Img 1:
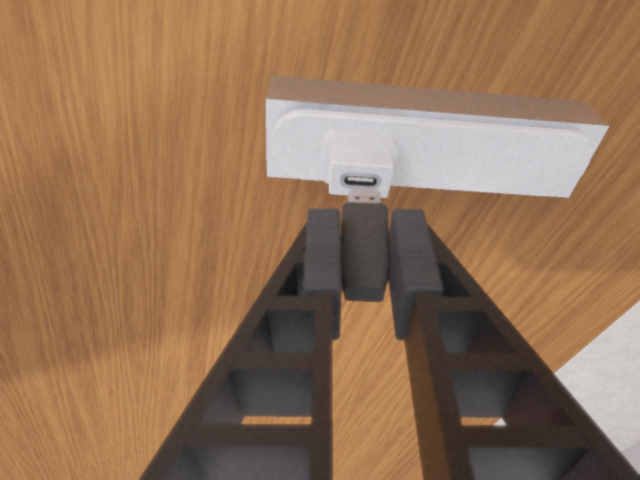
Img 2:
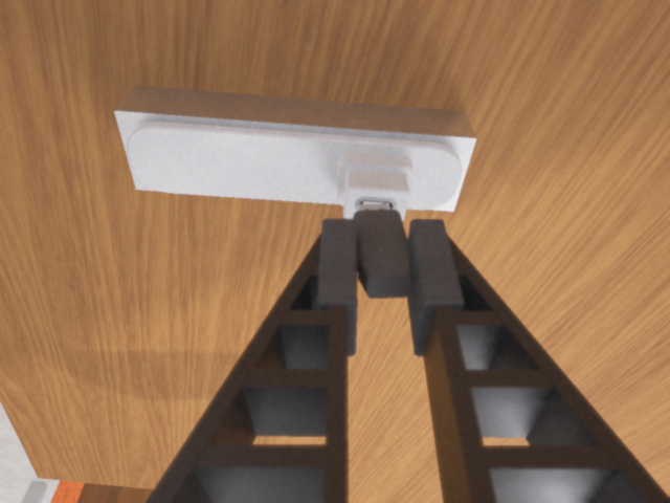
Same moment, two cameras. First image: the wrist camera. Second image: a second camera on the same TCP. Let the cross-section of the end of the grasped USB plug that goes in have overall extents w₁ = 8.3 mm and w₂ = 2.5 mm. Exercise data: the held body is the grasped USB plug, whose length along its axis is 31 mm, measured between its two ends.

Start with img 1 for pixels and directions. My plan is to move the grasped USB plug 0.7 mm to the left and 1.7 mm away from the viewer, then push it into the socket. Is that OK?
No. That move goes the wrong way. Swing the grasped USB plug's back end 4 degrees to the right and 8 degrees toward the viewer, pivoting on its tip. Roll it 5 degrees clockwise, as seen from its back end. Move the grasped USB plug 0.7 mm to the left and 1.7 mm toward the viewer. Then push it straight in.
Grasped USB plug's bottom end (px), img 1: [364, 192]
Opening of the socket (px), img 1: [360, 181]
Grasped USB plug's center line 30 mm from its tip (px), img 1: [364, 290]
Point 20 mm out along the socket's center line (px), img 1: [365, 231]
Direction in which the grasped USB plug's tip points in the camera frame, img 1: [0.05, -0.78, 0.63]
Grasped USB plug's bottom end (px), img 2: [373, 207]
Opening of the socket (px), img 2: [376, 205]
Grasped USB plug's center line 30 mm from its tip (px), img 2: [388, 283]
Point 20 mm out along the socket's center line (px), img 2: [380, 260]
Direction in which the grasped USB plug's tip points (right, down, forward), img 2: [-0.04, -0.58, 0.81]
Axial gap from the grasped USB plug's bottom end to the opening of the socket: 2.8 mm
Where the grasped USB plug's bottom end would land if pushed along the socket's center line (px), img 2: [372, 200]
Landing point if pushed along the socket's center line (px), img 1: [363, 186]
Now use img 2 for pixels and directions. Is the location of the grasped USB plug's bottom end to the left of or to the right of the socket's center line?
Left
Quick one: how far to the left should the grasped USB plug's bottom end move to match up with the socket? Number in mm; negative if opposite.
-0.7
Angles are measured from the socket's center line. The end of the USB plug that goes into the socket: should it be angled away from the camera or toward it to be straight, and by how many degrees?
Toward the camera, 8°
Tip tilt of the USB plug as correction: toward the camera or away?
As correction, the tip should be tilted 8° toward the camera.
